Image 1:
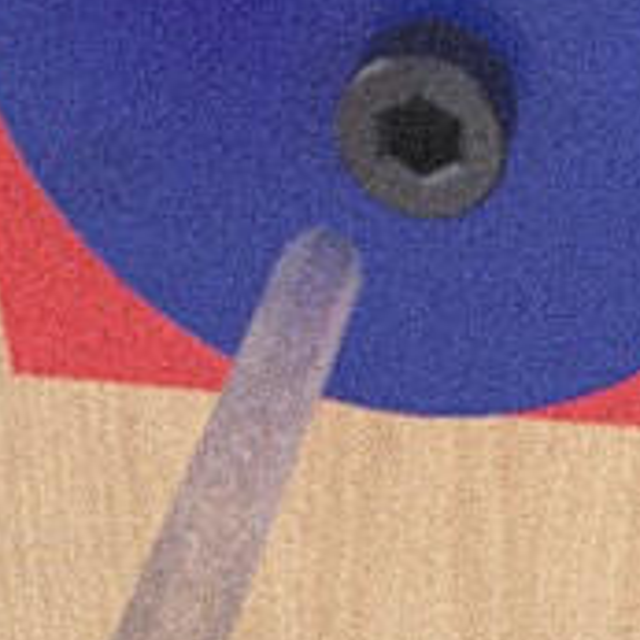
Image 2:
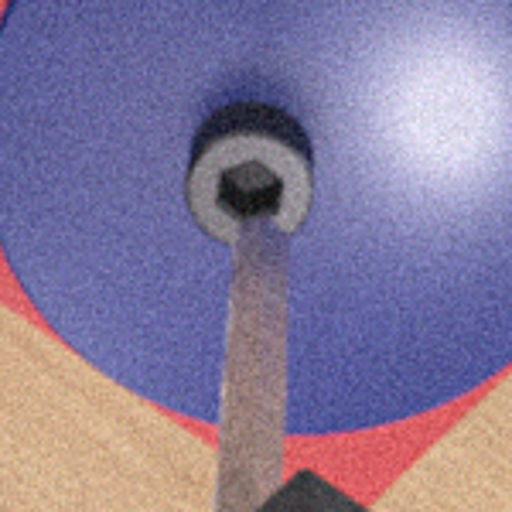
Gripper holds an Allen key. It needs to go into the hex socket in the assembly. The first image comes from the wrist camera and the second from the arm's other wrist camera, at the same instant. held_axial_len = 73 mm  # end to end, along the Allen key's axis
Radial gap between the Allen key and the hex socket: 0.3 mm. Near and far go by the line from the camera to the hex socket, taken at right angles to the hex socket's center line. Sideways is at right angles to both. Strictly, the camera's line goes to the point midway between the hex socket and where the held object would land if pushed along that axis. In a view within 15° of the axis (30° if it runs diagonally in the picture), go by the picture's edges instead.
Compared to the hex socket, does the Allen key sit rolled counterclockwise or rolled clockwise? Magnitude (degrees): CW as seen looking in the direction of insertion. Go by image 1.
0 deg
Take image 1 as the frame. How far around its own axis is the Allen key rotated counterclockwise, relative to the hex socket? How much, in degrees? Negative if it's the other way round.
0
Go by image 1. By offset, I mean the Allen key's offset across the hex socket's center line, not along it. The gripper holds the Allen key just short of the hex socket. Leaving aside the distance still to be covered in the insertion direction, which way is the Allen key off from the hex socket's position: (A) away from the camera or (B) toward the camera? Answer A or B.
A
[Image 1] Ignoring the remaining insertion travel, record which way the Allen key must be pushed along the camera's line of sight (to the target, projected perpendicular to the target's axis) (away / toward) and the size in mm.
Toward, 2 mm
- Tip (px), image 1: [325, 261]
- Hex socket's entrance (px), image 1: [420, 142]
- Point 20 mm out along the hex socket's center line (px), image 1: [372, 276]
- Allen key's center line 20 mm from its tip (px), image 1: [258, 425]
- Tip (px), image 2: [261, 242]
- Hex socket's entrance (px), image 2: [249, 193]
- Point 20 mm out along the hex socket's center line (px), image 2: [242, 299]
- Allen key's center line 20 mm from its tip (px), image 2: [255, 366]
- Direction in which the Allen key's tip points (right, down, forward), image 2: [0.01, -0.59, 0.81]
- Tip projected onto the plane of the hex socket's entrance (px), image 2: [265, 158]
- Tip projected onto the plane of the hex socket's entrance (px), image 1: [369, 151]
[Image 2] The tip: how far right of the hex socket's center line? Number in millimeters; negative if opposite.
1
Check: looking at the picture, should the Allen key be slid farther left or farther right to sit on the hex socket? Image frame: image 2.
Farther left
